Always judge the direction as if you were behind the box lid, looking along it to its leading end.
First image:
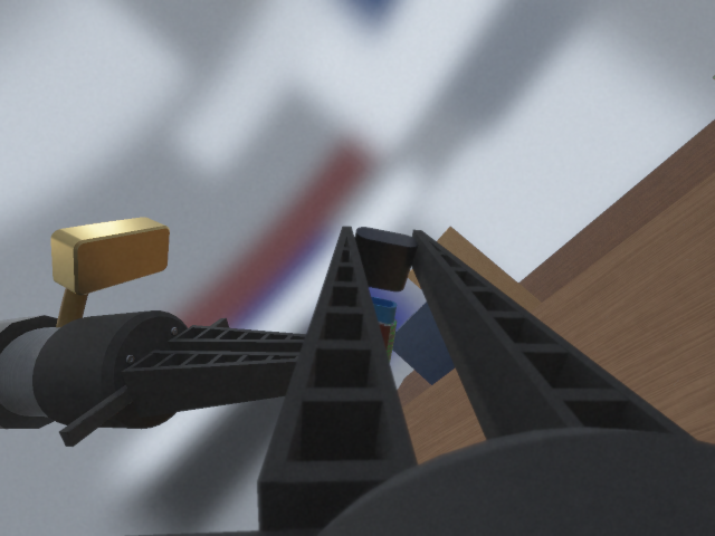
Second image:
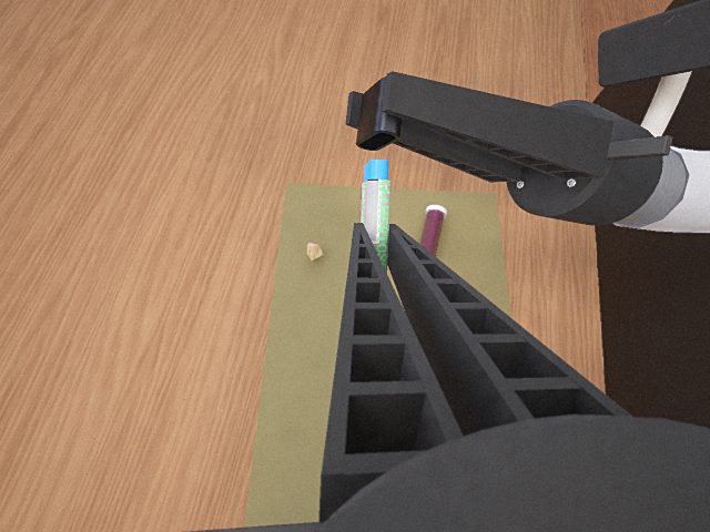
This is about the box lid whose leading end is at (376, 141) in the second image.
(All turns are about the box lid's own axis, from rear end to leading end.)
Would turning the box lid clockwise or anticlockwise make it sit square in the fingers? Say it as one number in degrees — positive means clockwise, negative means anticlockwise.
-5

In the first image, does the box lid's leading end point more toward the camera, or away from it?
away
